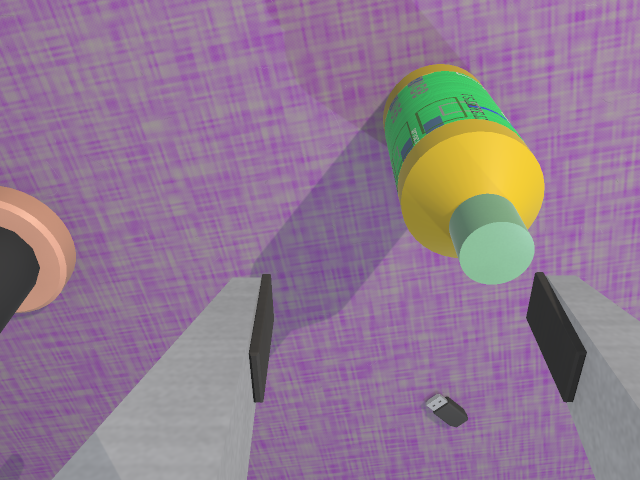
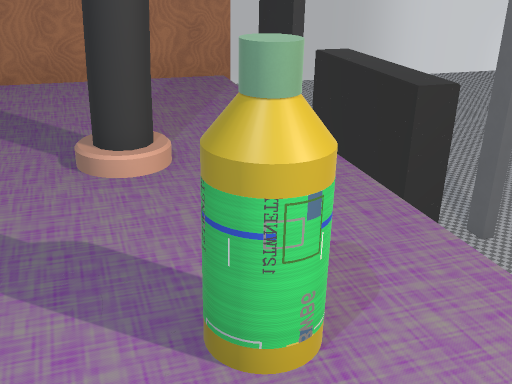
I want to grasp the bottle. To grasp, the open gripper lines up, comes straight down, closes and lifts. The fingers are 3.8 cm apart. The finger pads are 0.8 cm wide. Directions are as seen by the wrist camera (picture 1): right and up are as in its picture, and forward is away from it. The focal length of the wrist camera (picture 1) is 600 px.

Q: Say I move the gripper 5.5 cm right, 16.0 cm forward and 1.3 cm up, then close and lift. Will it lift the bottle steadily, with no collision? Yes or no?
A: Yes

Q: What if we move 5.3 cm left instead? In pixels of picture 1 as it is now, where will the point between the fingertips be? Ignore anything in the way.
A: [44, 295]

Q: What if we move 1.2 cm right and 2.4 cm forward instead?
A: [447, 283]

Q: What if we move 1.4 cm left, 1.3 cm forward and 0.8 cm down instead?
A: [308, 337]
